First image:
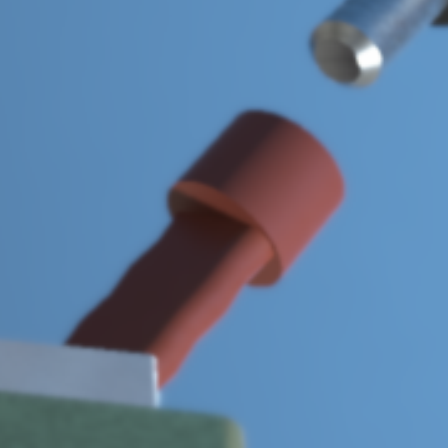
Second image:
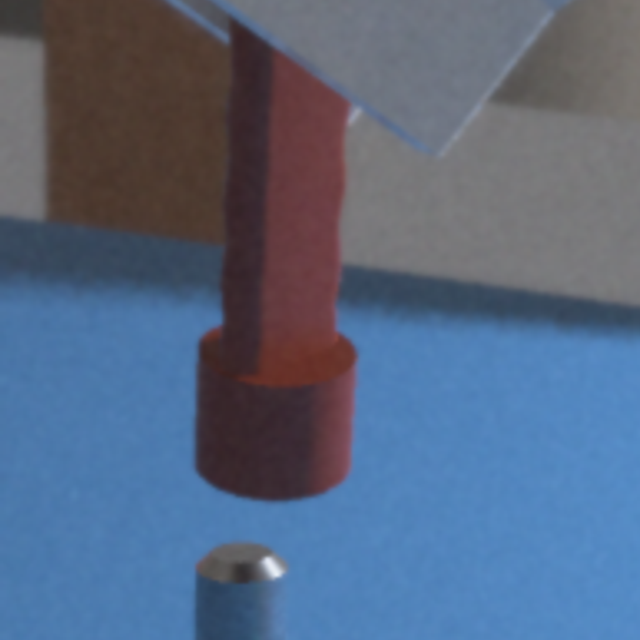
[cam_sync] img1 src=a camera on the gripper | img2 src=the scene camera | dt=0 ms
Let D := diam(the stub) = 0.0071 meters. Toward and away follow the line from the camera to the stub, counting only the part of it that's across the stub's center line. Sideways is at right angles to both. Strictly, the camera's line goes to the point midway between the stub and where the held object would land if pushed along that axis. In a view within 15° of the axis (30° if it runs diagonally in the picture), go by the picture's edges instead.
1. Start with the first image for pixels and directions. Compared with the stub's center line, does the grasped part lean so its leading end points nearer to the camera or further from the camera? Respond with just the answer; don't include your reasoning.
nearer
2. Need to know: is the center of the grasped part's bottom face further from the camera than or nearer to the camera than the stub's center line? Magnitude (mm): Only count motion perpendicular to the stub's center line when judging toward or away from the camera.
4.3 mm further
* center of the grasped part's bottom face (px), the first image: [287, 159]
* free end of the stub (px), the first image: [337, 61]
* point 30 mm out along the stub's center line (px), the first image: [143, 252]
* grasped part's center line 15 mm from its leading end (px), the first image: [187, 275]
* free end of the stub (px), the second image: [241, 552]
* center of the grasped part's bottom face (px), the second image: [272, 466]
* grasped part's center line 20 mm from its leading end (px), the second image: [283, 229]
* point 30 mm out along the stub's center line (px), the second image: [248, 184]
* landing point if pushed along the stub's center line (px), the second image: [270, 573]
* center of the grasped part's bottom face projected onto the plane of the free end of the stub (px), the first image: [337, 108]
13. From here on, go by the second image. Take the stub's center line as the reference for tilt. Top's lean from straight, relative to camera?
10° toward the camera.
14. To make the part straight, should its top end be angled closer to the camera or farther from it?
It should be angled farther from the camera.
